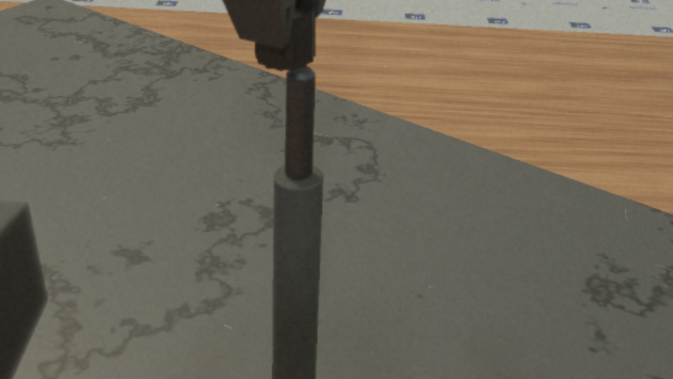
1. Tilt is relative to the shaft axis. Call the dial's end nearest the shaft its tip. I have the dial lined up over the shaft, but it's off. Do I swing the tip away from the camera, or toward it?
Toward the camera.

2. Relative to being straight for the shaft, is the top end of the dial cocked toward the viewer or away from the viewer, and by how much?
Toward the viewer, 4°

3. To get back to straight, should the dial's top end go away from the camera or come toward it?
Away

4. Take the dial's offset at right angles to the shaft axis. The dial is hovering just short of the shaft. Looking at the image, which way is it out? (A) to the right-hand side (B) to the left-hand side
B

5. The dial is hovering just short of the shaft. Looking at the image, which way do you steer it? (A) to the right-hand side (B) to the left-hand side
A

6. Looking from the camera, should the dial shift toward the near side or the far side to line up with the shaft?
Near side
